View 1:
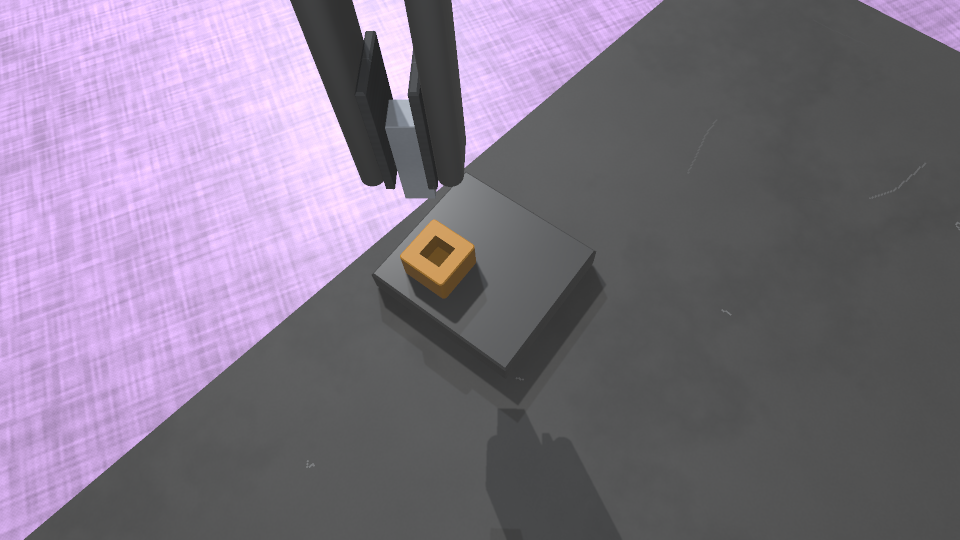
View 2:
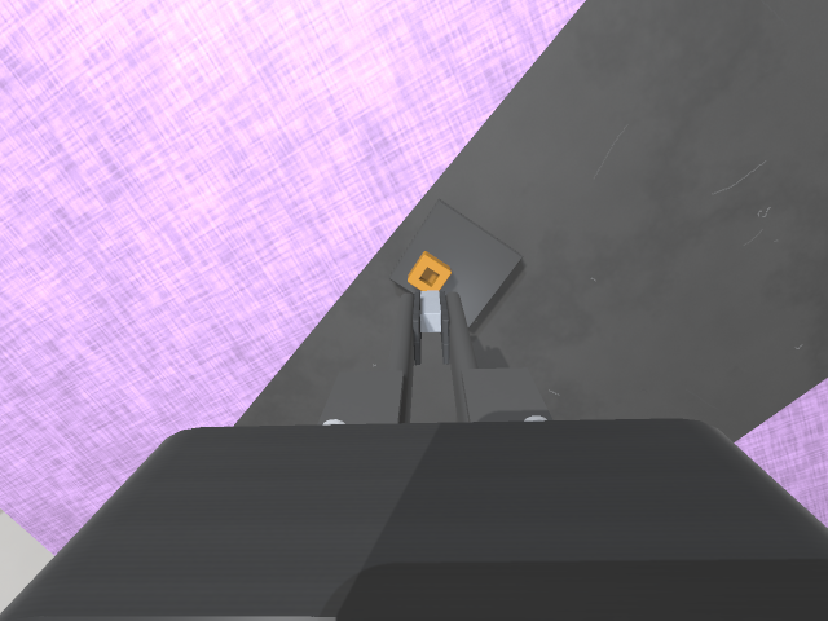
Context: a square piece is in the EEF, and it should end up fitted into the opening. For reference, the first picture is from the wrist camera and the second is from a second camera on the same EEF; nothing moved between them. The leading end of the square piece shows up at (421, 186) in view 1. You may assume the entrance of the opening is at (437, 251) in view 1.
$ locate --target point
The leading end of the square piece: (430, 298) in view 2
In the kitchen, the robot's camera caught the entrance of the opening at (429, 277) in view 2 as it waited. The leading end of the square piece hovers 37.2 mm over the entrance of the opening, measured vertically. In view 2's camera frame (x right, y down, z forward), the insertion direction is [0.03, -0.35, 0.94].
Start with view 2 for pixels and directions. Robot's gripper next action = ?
Turn the square piece 35° clockwise, as seen from its tail end. Then guide it straight in.
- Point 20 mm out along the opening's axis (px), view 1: (429, 219)
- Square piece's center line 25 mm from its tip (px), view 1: (407, 124)
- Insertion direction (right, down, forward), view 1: [0.04, 0.44, 0.90]
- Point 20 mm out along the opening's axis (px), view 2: (429, 288)
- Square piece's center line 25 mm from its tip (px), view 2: (430, 319)
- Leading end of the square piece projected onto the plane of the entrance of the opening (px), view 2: (429, 276)
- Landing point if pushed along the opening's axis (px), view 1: (437, 250)
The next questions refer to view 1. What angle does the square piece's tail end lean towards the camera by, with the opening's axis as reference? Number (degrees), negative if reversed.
0
